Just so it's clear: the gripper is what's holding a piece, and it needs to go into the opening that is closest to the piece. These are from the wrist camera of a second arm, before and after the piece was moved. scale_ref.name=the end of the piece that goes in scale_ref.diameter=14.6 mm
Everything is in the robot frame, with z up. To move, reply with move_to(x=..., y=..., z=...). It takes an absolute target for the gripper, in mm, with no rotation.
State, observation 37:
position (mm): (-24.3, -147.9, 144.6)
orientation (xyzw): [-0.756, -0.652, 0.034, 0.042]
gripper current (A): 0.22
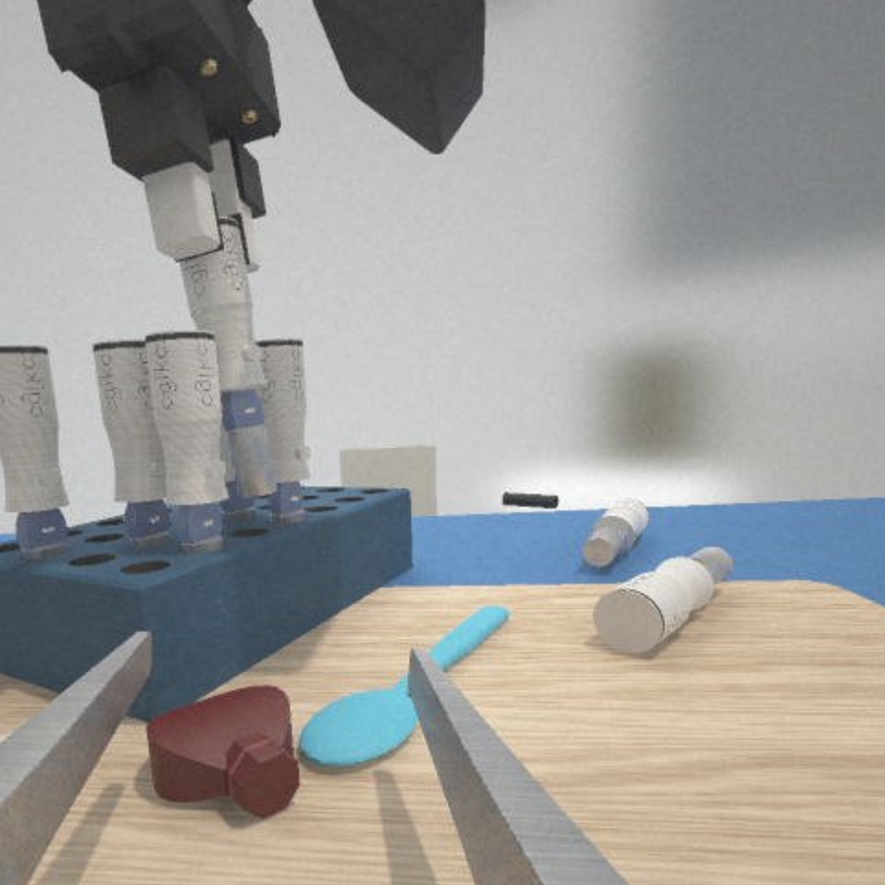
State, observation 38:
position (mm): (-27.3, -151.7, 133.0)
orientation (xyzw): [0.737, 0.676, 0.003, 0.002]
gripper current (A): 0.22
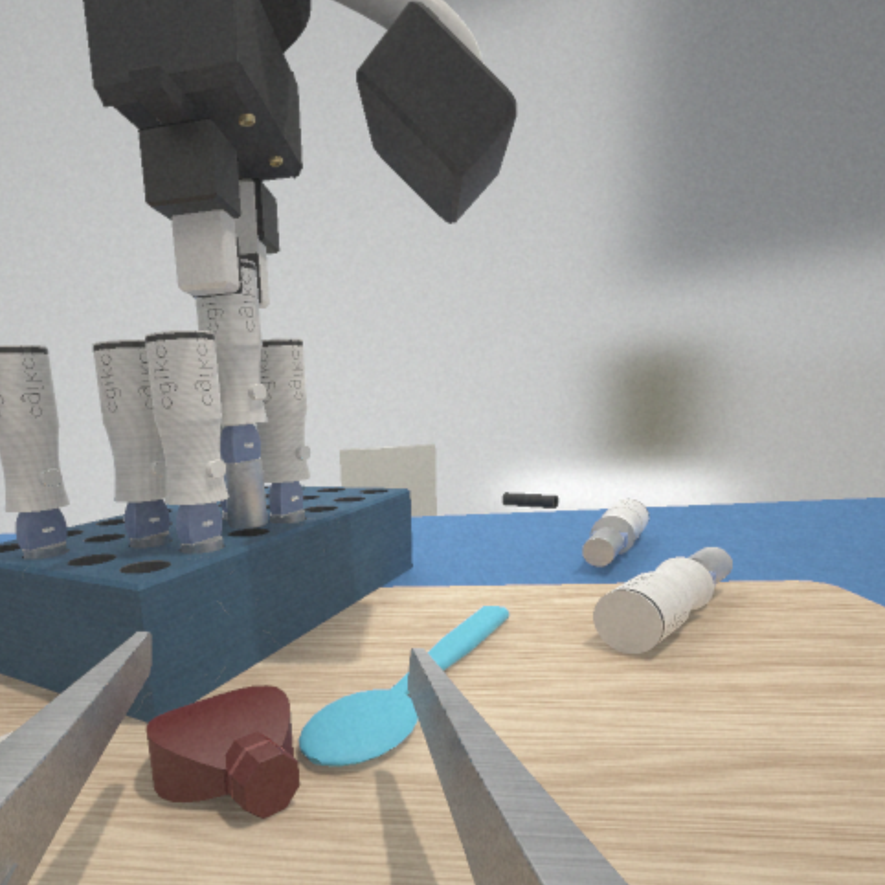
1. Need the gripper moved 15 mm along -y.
move_to(x=-27.3, y=-166.7, z=133.0)
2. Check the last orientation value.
[0.737, 0.676, 0.003, 0.002]
